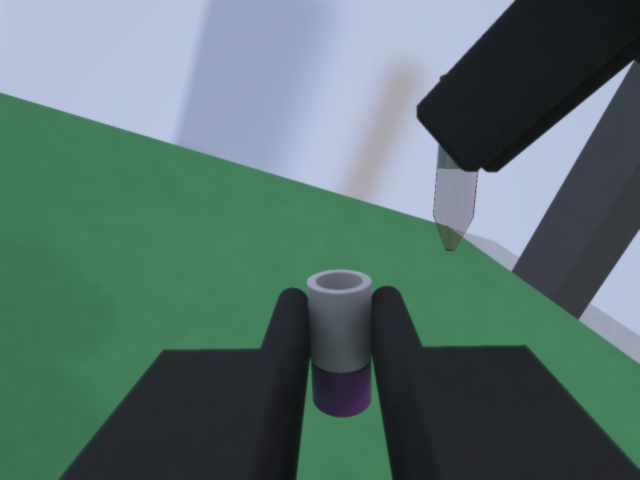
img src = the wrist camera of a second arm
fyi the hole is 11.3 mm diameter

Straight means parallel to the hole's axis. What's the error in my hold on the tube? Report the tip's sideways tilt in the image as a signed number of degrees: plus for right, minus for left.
-3°

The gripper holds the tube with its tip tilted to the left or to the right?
The tip is tilted to the left.

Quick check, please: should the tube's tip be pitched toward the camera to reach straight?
No

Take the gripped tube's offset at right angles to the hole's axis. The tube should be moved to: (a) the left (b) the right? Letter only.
a

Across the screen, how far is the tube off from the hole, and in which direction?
27.1 mm to the right

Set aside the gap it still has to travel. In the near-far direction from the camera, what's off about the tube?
It's too far from the camera.
